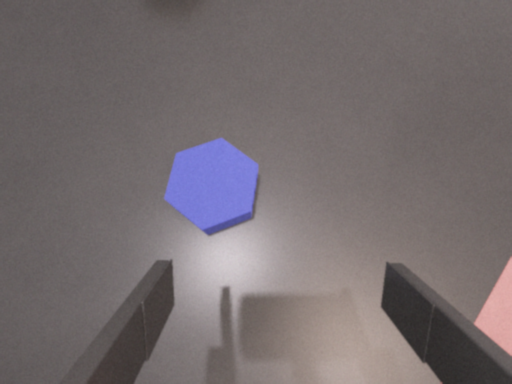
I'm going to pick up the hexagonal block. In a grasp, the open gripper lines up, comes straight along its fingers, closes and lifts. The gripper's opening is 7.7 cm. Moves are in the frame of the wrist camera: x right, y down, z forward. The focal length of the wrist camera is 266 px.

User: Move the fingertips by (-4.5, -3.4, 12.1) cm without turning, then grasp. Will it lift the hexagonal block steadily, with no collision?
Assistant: Yes
